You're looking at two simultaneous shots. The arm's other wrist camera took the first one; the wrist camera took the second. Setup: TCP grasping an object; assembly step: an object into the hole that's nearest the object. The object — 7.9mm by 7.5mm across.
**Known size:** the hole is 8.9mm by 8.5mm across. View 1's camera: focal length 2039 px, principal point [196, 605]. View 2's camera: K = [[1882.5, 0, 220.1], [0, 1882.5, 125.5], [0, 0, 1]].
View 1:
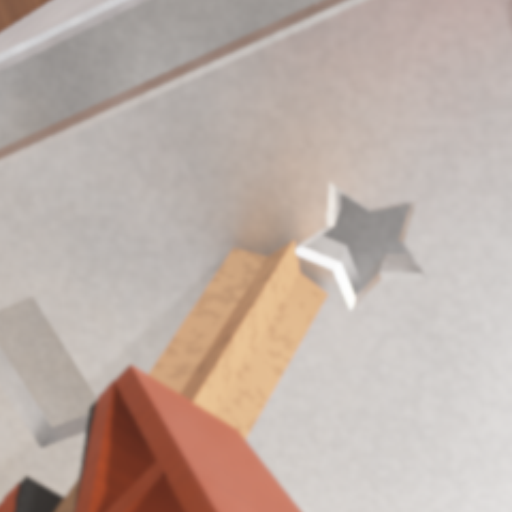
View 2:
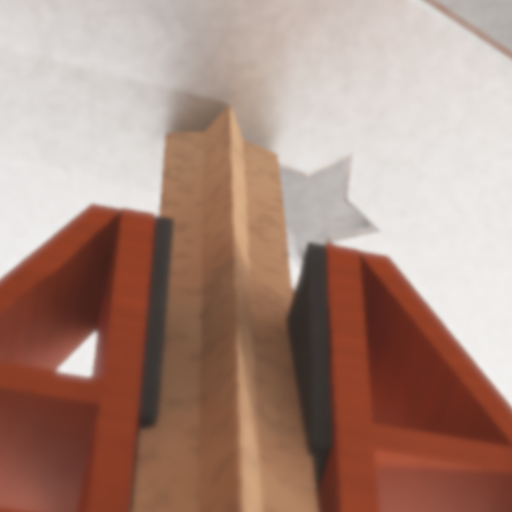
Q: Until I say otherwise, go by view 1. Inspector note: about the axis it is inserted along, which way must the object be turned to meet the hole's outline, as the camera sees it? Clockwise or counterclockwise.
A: clockwise

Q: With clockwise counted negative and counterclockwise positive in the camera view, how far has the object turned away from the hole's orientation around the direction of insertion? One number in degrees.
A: +23°

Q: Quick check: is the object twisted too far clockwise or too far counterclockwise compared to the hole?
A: counterclockwise

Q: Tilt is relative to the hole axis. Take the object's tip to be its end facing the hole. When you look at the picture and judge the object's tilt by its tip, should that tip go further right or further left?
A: The tip should go further left.

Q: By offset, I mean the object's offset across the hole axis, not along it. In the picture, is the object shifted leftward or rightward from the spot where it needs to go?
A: It's shifted leftward.

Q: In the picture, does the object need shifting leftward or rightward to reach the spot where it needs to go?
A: It needs shifting rightward.

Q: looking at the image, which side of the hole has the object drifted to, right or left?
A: left

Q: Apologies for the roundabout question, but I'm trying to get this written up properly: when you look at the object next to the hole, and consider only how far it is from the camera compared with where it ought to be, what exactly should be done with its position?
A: Move it closer to the camera

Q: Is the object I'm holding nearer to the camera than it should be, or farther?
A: It's farther than it should be.
